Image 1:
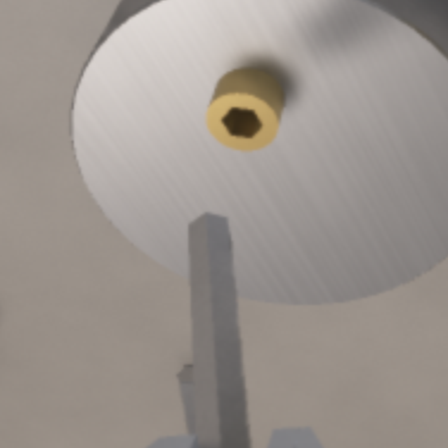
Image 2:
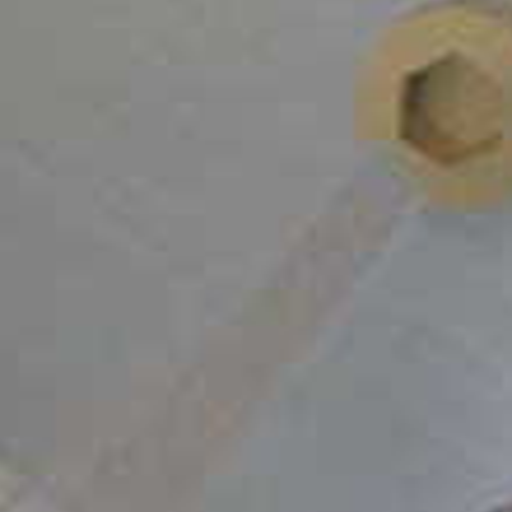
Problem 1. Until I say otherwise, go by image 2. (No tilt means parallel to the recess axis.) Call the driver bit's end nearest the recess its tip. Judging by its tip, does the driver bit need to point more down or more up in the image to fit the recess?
down
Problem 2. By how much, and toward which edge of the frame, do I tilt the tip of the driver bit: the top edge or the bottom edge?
13° toward the bottom edge
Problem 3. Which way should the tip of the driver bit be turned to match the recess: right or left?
Left
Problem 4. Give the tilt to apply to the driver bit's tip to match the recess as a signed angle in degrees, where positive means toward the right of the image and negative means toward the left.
-9°
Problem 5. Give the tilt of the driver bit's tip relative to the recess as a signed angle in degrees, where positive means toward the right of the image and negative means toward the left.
+9°
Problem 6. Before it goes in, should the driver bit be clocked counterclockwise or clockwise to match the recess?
counterclockwise
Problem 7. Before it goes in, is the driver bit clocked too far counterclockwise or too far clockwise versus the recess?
clockwise
